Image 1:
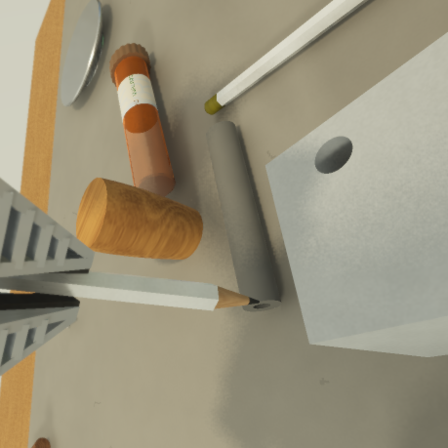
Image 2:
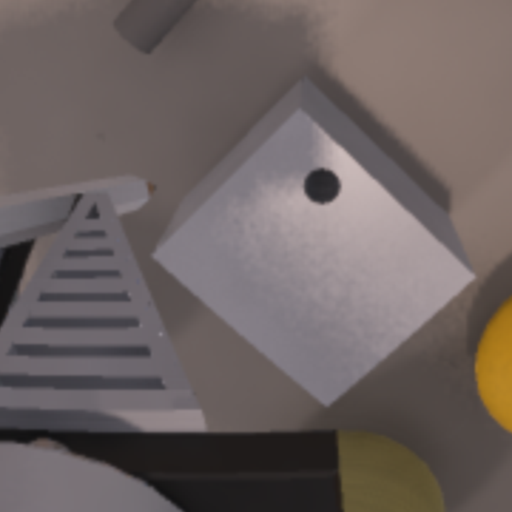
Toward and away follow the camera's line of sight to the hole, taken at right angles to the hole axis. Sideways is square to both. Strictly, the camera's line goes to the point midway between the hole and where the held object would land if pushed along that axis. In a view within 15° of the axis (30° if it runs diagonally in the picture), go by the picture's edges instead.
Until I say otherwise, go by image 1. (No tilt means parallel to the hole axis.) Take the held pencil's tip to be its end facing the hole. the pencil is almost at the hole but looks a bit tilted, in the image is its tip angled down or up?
its tip is angled up.
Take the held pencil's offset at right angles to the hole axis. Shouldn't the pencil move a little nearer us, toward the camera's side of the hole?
Yes
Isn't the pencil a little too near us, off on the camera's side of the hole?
No
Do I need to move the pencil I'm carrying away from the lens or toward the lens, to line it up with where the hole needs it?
I need to move it toward the lens.
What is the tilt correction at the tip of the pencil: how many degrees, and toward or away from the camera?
13.0° away from the camera
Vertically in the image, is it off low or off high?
Low
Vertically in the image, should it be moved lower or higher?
Higher
